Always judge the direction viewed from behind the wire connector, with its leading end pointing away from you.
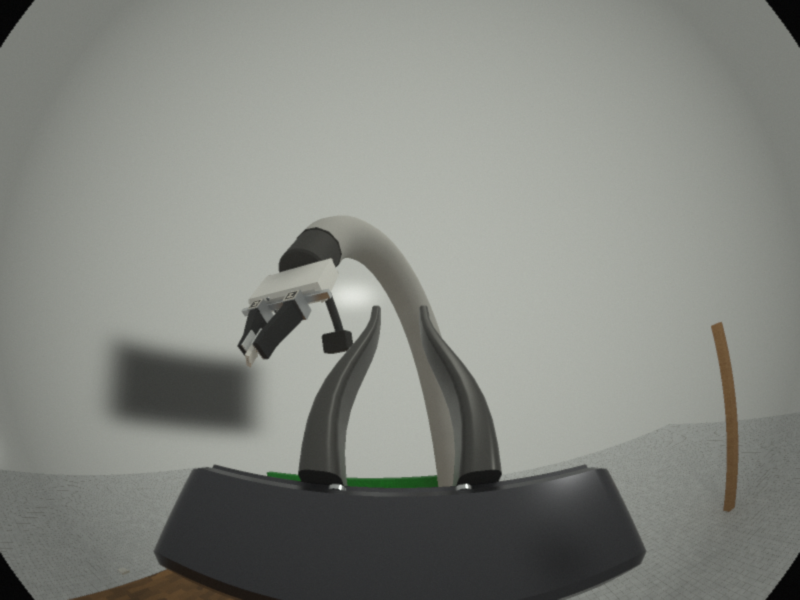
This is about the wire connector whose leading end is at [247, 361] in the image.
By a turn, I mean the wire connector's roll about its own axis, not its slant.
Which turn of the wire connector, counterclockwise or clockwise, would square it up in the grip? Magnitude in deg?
Clockwise, 32°
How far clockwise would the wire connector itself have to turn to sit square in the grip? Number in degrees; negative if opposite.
+32
